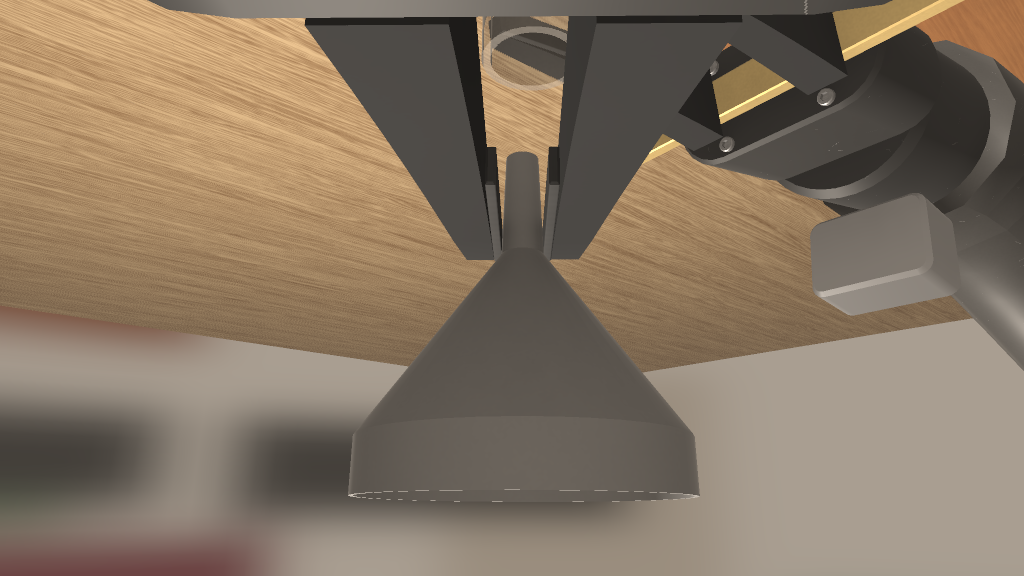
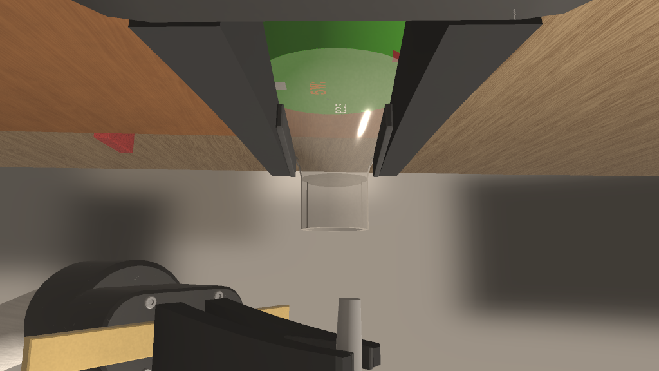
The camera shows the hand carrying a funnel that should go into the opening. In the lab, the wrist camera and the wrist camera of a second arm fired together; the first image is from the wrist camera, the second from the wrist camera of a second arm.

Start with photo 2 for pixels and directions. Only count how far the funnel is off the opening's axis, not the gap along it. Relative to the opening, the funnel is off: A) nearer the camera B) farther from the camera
A
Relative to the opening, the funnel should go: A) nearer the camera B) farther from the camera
B
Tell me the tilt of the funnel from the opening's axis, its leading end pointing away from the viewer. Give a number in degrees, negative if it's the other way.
-1
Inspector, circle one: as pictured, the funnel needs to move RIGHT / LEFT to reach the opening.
Left
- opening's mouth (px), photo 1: x=532, y=60
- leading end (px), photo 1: x=522, y=159
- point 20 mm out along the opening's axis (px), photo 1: x=532, y=141
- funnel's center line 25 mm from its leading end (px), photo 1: x=522, y=268
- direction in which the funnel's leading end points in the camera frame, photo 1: [0.00, -0.94, 0.33]
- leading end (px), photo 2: x=349, y=298
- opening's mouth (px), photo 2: x=334, y=229
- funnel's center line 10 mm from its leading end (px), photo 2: x=349, y=331
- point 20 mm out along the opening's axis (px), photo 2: x=334, y=292
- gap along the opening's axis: 21.9 mm
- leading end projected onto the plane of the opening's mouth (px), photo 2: x=349, y=229
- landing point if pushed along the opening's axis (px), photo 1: x=522, y=72
